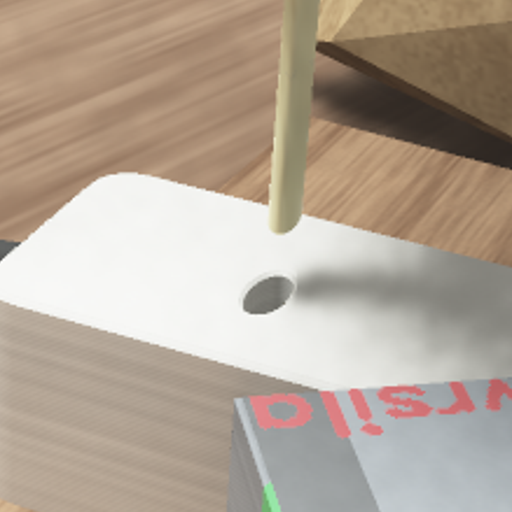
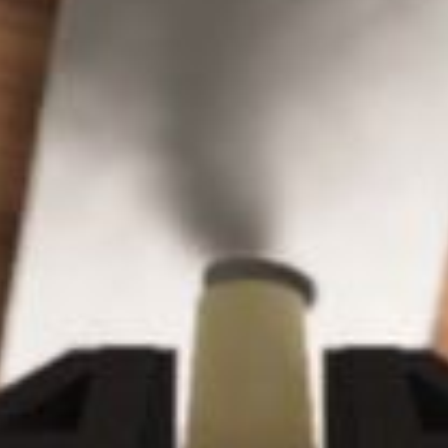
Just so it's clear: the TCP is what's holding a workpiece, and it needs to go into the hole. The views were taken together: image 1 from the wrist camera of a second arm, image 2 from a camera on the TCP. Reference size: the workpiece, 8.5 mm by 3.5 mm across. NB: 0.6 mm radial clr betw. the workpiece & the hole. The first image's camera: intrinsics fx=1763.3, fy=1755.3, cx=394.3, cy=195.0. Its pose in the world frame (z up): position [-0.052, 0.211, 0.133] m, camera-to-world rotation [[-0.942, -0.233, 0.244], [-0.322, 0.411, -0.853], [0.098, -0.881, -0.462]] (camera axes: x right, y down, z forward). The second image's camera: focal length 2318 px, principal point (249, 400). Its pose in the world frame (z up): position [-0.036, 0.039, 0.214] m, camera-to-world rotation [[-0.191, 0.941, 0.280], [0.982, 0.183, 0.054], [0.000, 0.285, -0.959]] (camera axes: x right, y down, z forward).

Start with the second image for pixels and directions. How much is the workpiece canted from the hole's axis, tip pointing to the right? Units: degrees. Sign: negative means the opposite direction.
0.0
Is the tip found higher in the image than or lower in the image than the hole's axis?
higher
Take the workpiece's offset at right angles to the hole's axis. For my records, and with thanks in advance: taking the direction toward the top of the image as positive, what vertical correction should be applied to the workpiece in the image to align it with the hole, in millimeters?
-1.1 mm
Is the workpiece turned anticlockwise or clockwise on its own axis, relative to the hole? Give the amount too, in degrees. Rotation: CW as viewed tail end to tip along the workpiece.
11.0° anticlockwise
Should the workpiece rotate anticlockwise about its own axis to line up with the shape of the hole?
no
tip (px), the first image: (284, 218)
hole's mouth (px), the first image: (268, 292)
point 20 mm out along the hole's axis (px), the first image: (280, 136)
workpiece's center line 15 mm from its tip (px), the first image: (294, 97)
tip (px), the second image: (249, 302)
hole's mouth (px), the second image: (259, 286)
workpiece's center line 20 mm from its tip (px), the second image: (249, 372)
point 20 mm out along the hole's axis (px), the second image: (260, 351)
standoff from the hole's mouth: 9.5 mm
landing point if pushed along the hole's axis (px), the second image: (249, 273)
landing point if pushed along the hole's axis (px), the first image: (279, 290)
